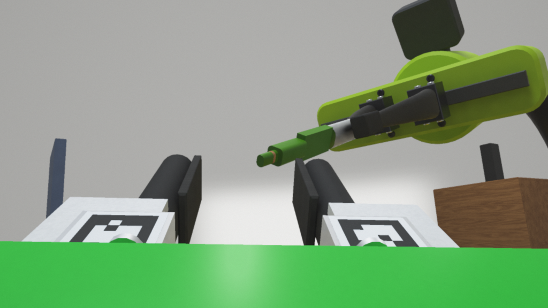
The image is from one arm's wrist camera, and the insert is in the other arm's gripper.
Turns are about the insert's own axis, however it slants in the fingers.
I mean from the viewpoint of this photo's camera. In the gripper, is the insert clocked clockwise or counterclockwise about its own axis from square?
clockwise

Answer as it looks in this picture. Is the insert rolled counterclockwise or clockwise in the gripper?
clockwise

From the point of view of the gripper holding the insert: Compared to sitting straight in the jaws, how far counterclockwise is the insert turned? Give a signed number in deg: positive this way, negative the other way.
29
